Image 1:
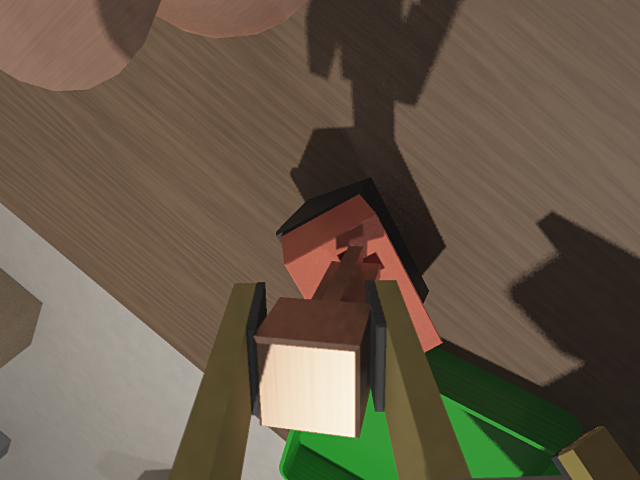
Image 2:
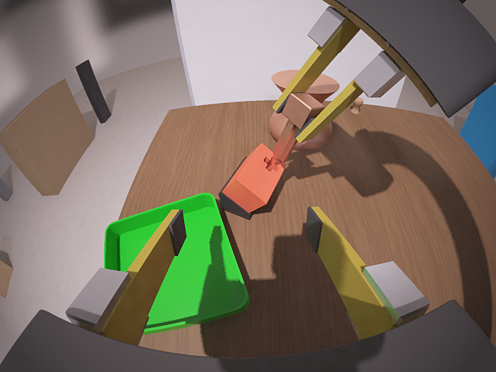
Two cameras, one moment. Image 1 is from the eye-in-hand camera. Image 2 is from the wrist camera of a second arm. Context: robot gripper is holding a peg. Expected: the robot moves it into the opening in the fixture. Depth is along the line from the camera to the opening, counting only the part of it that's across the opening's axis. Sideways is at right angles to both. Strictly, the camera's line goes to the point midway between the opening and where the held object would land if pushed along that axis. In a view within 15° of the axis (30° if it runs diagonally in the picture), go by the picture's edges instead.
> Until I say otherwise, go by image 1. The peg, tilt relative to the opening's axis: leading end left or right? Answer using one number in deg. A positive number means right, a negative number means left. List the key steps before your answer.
Leading end at [356, 268]
50 mm back along its center line: [325, 343]
If it were straight, that would be at [390, 335]
The difference has a component of 61.6 px left
At about 4.03 px/mm, that's 61.6 / 4.03 = 15.3 mm
Its tail end leans asin(15.3 / 50) = 18° that way, so its leading end points right
=> 18
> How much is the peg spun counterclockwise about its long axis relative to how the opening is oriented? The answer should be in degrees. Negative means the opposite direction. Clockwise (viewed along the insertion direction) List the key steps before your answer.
Across its leading end, its midline runs from [335, 266] to [377, 269]
Matched to the opening, that would run from [337, 275] to [375, 260]
So it's rolled about 27° clockwise
=> -27
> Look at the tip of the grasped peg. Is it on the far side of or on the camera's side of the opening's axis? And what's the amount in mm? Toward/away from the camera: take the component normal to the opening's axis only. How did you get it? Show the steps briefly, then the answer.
Image 1: leading end at [356, 268], opening at [357, 272]
Image 2: leading end at [278, 157], opening at [271, 164]
Let g be the gap along the axis, d the offset away from image 1's camera, and s the offset to the right in image 1
s ≈ 0.3 mm
In image 1 it looks -1.4 mm out along the axis: 0.38 g + 0.93 d = -1.4
In image 2 it looks 10.4 mm out along the axis: 0.71 g - 0.69 d + 0.17 s = 10.4
Solving: g = 9.4 mm, d = -5.3 mm
=> camera's side, 5.3 mm
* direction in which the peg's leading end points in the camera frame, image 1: [0.21, -0.31, 0.93]
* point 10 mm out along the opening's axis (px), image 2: [276, 160]
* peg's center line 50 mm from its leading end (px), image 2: [299, 118]
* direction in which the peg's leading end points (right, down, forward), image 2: [-0.26, 0.58, 0.77]
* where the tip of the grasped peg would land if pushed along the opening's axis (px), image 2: [273, 161]
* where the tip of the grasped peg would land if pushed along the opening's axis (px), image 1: [351, 259]
